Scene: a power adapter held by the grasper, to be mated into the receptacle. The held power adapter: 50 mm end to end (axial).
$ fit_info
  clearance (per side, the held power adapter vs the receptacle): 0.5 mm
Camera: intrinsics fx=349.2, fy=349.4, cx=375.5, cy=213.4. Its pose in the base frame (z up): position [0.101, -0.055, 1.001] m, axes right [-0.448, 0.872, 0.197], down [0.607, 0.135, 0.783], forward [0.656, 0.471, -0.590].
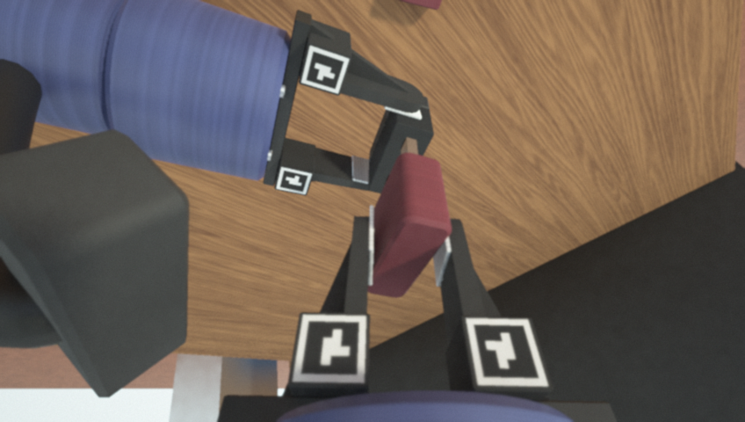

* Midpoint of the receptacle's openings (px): (398, 164)
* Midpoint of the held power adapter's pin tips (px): (398, 165)
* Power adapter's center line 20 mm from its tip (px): (400, 199)
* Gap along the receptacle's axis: 0.017 m
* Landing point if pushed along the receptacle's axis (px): (397, 140)

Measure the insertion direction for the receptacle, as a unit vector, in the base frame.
[0.00, 0.23, -0.97]

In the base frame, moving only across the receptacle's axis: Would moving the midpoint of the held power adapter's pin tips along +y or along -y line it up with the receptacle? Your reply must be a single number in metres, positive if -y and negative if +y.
-0.007

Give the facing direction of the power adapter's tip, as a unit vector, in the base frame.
[0.00, 0.23, -0.97]

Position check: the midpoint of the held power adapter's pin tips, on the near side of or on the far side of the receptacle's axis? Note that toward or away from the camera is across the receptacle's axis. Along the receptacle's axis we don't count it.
Near side

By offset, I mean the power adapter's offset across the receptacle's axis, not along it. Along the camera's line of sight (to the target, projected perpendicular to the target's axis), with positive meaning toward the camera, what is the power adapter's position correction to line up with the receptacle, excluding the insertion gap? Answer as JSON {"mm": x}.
{"mm": -14}

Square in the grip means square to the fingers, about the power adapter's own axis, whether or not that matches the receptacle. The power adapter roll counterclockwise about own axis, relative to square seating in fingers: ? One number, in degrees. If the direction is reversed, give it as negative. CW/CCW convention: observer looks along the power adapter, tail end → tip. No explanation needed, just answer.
-16

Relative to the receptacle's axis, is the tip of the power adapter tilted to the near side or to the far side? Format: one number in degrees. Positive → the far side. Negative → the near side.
0

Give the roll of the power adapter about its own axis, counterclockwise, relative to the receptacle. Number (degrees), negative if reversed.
0

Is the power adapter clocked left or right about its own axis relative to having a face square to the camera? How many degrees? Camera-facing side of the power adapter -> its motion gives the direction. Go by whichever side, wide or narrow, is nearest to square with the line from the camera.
23 degrees right
